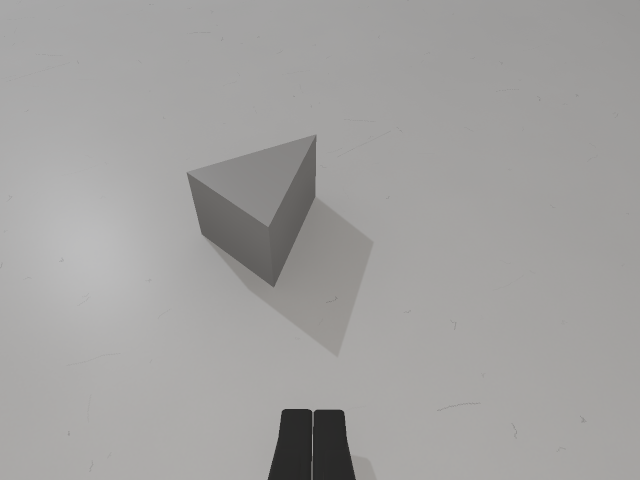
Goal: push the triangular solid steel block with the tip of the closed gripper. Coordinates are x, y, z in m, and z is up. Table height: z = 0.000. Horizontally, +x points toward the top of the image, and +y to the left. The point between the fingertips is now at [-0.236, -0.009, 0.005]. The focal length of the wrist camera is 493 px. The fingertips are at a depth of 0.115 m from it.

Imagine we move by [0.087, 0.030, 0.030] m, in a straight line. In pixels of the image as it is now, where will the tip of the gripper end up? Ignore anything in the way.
[218, 102]

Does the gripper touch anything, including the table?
Yes.

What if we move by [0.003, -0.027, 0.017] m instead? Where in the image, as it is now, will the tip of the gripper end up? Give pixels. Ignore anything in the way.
[439, 380]
